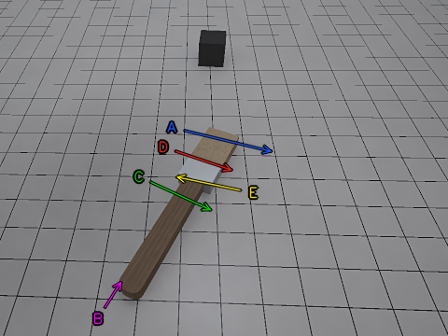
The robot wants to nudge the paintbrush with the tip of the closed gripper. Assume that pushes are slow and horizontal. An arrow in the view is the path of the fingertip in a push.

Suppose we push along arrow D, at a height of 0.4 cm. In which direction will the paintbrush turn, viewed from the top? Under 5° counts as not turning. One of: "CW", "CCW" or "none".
CW
